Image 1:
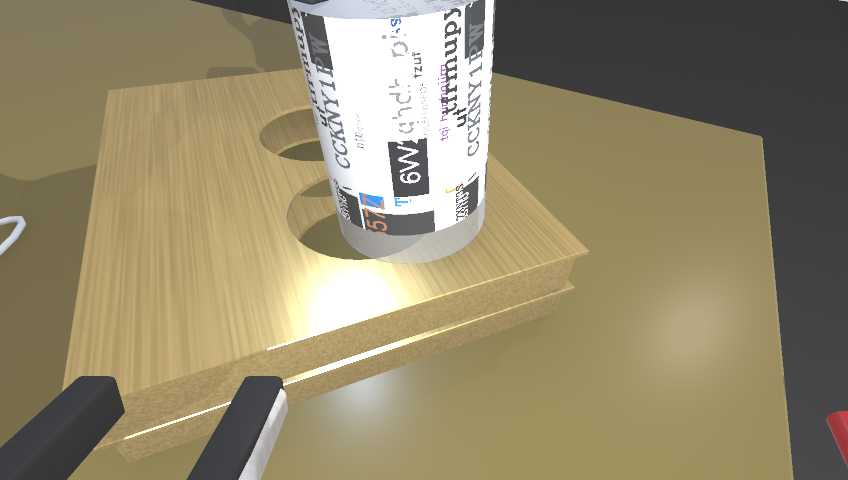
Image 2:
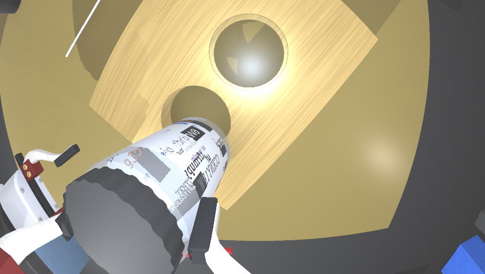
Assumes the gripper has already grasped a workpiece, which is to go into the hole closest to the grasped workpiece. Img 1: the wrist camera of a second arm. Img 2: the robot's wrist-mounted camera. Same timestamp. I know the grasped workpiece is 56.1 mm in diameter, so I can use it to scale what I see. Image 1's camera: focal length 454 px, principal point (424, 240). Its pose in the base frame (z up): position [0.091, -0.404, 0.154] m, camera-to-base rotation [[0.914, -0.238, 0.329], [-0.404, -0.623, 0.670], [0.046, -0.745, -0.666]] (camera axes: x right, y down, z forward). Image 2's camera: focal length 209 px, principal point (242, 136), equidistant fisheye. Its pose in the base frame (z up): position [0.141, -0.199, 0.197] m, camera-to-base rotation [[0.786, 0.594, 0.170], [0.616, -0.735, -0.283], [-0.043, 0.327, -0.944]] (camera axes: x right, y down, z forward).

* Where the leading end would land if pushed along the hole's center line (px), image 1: (411, 224)
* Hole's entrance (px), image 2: (194, 122)
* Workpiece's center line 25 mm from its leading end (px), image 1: (407, 161)
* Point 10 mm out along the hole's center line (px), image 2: (190, 125)
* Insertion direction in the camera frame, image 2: [0.04, -0.33, 0.94]
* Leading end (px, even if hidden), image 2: (197, 150)
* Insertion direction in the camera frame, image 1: [-0.05, 0.74, 0.67]
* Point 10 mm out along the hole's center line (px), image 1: (360, 189)
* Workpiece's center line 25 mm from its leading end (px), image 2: (186, 160)
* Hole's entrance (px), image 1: (361, 209)
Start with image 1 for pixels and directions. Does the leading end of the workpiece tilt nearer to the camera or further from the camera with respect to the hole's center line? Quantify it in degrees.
1° further
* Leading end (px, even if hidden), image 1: (412, 216)
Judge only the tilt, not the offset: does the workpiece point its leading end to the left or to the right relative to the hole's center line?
Right
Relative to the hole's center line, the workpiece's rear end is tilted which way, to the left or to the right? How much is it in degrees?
6° left
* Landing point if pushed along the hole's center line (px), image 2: (198, 148)
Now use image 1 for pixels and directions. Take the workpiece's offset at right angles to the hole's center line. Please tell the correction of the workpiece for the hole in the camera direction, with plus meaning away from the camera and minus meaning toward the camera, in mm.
+10 mm
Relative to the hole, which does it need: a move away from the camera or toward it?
away
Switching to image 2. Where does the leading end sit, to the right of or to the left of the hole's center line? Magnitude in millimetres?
2 mm right
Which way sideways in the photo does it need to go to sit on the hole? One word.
left
